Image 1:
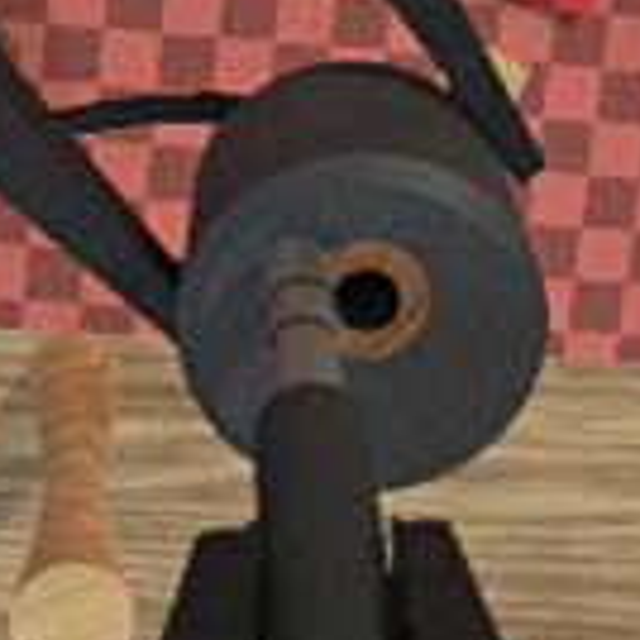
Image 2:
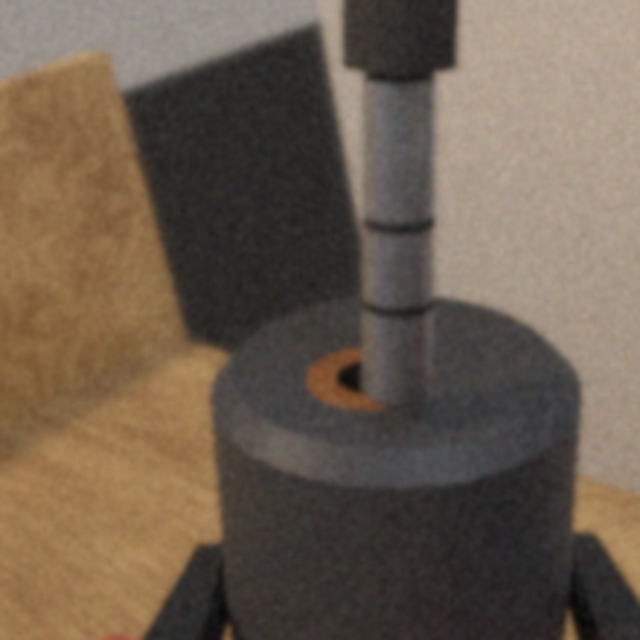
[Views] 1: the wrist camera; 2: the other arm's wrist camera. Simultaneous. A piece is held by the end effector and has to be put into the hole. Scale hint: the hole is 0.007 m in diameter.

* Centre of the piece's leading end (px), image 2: (397, 398)
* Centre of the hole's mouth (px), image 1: (366, 300)
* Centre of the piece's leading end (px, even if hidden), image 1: (296, 261)
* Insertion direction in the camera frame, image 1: [-0.02, -0.29, 0.96]

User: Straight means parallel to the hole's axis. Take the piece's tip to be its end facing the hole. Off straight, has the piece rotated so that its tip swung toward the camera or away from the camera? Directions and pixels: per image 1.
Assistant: Toward the camera

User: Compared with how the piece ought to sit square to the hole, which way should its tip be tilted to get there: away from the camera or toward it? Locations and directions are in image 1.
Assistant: Away from the camera

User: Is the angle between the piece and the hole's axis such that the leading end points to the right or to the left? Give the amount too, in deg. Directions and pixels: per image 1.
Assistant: Left, 1.4°

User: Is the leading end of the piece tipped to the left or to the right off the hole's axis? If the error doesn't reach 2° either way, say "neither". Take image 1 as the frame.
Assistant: neither
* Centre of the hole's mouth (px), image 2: (370, 377)

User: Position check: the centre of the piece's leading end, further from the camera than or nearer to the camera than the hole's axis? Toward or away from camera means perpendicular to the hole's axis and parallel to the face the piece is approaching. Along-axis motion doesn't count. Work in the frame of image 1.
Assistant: Nearer

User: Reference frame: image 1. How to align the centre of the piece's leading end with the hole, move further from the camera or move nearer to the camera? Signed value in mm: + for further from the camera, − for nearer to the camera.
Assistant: 5.7
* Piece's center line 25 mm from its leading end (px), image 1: (308, 399)
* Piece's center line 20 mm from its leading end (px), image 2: (399, 184)
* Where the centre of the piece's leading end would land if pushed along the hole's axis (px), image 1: (296, 252)
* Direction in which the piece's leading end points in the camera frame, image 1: [-0.05, -0.35, 0.93]
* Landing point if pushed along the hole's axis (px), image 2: (397, 420)
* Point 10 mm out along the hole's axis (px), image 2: (368, 284)
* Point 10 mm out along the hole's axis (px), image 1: (371, 345)
